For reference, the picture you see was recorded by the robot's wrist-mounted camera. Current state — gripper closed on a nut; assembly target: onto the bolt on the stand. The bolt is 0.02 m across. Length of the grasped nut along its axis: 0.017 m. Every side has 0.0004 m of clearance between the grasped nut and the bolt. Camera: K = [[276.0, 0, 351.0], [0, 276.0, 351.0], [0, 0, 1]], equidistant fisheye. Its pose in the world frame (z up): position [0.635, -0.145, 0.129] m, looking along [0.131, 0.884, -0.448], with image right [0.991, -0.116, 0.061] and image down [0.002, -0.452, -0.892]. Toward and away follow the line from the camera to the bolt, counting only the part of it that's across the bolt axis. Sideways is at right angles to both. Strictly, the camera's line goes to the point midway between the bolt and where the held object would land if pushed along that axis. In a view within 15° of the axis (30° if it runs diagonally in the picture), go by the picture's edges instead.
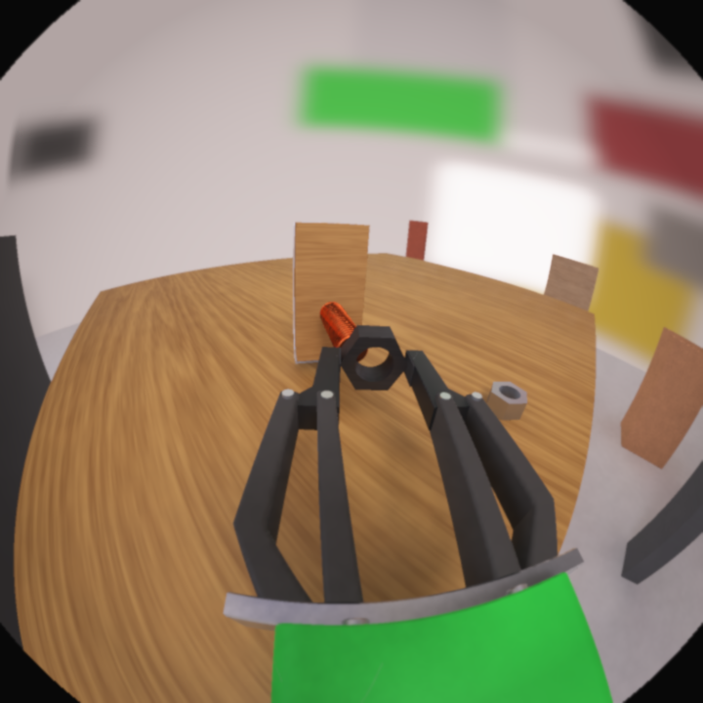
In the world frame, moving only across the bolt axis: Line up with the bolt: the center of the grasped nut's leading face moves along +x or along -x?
-x
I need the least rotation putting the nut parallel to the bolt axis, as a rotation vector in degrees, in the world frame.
[1, 0, 12]
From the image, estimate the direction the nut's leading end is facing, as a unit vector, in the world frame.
[0.08, 1.00, -0.01]
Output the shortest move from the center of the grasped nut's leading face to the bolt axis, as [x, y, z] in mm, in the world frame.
[-9.8, -1.4, -0.8]
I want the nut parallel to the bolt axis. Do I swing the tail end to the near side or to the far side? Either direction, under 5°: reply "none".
far side
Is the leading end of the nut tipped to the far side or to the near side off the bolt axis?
far side
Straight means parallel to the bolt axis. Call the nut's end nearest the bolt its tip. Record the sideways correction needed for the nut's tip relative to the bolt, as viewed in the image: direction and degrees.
Left, 10°
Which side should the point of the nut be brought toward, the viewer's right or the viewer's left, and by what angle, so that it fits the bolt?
The viewer's left, 10°
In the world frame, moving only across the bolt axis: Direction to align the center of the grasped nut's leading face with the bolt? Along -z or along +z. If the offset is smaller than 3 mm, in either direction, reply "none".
none
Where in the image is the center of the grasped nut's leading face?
(371, 351)
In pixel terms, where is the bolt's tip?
(353, 350)
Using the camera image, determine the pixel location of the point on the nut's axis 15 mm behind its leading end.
(374, 363)
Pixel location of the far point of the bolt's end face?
(360, 360)
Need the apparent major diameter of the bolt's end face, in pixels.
31 px
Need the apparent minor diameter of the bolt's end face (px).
26 px
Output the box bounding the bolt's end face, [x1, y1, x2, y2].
[338, 336, 367, 363]
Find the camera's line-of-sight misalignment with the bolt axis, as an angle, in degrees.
31°
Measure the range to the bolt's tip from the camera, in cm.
16.2 cm
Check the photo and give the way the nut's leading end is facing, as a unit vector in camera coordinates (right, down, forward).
[-0.04, -0.44, 0.90]
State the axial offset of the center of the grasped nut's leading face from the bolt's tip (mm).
4.0 mm
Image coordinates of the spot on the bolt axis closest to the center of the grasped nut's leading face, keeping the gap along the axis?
(354, 353)
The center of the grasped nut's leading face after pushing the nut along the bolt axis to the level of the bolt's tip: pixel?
(369, 348)
